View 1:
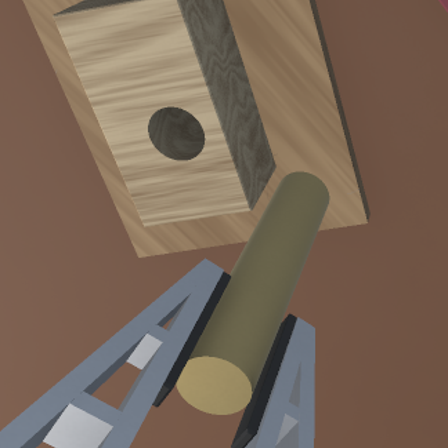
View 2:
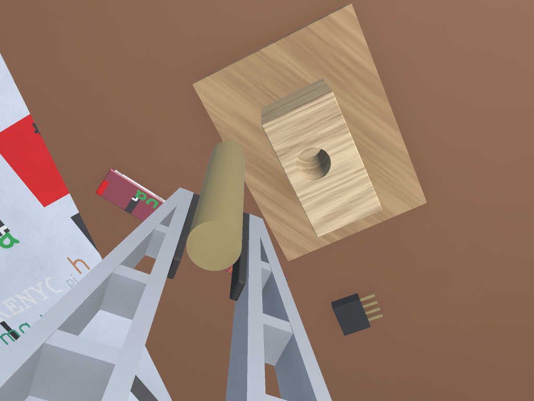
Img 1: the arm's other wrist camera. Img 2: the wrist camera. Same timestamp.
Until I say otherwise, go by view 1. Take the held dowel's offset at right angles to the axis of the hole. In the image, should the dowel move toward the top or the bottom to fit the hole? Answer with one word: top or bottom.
top
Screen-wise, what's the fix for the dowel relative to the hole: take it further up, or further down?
Take it further up on the screen.
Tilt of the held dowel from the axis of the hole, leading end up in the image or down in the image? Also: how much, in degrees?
2° up
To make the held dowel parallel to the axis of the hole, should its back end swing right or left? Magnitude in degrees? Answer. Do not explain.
2° right
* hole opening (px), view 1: (176, 134)
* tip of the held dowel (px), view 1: (303, 195)
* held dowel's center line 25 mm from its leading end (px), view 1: (281, 241)
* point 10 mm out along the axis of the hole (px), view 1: (163, 148)
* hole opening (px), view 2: (313, 164)
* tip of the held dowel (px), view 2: (228, 157)
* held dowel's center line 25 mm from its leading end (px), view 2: (225, 177)
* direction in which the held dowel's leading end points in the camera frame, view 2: [-0.03, -0.37, 0.93]
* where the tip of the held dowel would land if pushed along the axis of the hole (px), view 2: (229, 153)
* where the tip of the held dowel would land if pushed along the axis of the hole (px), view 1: (307, 187)
